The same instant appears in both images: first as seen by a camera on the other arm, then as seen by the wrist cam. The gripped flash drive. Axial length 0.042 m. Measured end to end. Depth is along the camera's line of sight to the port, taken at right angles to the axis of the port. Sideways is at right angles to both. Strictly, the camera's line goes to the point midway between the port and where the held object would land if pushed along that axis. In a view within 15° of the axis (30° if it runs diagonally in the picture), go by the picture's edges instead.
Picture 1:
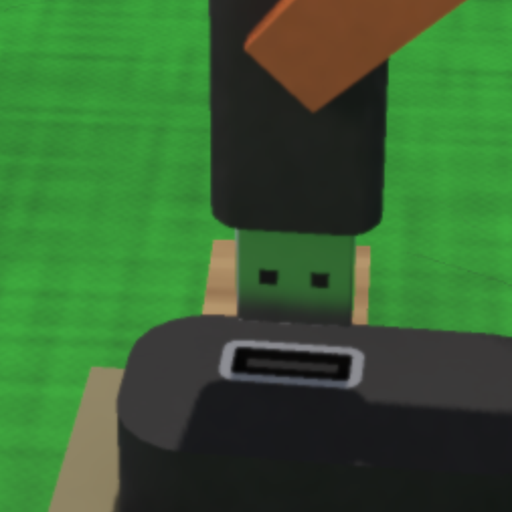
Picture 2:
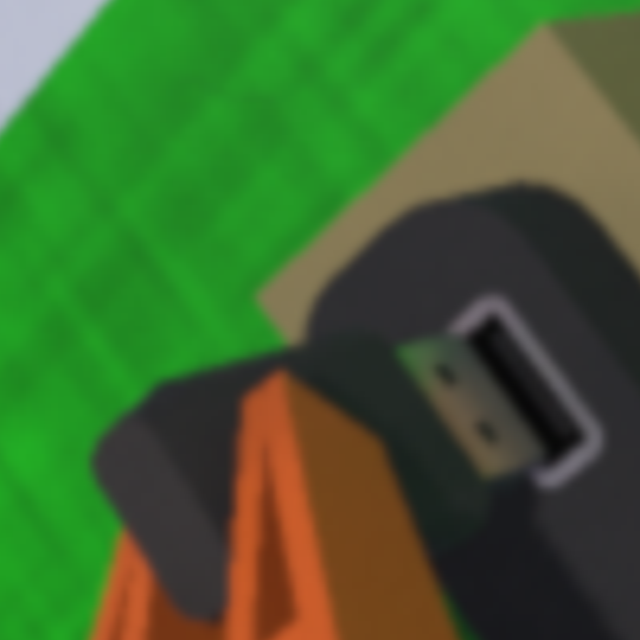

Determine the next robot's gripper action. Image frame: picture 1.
It's lined up and straight, so slide it straight in.
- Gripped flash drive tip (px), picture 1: [295, 313]
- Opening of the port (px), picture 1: [291, 364]
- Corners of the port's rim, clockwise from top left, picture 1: [235, 346], [353, 354], [349, 382], [229, 373]
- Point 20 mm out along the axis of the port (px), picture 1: [295, 201]
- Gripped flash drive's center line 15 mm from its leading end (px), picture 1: [297, 189]
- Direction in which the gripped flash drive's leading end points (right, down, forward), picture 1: [-0.01, 0.81, 0.58]
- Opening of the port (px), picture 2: [520, 390]
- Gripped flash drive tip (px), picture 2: [483, 407]
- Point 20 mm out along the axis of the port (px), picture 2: [391, 437]
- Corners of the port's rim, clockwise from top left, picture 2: [452, 344], [494, 308], [591, 438], [546, 474]
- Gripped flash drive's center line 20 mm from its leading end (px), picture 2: [346, 455]
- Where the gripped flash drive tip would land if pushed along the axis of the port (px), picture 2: [522, 393]
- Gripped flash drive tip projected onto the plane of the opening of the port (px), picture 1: [294, 364]
